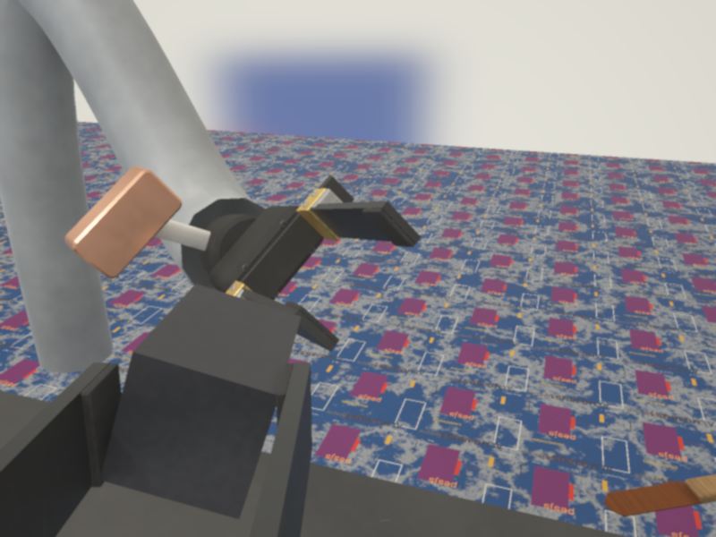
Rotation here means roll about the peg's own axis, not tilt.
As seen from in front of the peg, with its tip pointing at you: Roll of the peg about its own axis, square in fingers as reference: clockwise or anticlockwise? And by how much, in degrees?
18° anticlockwise
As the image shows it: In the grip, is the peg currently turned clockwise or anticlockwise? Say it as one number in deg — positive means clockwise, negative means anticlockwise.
18
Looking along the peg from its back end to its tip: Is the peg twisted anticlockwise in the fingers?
No
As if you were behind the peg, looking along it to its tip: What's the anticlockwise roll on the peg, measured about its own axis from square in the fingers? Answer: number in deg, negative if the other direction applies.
-18
